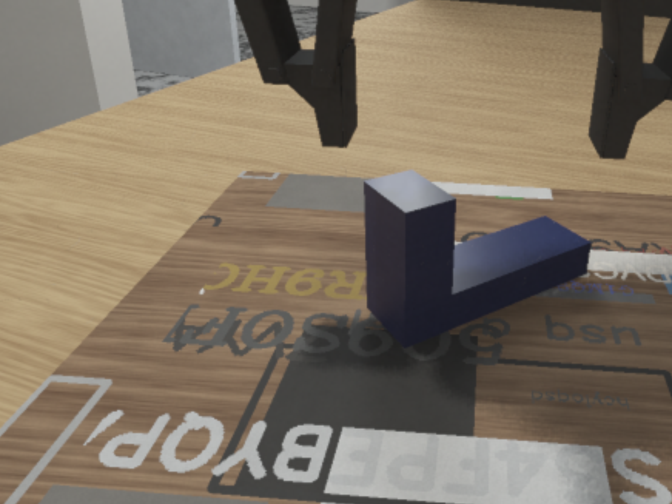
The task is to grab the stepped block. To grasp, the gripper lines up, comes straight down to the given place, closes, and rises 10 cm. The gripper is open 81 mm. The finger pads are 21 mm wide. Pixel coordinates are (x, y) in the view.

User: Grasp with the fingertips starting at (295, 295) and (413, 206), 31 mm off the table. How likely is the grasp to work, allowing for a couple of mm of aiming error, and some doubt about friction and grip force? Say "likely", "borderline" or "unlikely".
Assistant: borderline
